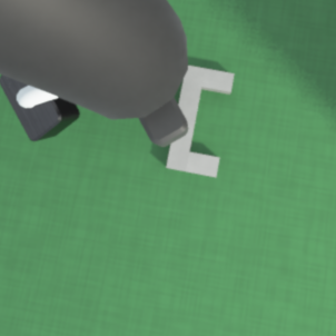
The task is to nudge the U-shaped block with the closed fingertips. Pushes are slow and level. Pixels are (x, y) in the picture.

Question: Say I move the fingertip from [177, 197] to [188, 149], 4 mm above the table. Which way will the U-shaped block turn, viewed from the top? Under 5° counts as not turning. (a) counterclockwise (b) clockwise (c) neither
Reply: c

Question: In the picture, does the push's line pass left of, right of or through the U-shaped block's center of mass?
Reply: Through it

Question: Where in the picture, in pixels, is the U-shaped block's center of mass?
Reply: [194, 119]

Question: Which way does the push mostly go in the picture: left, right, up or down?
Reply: up
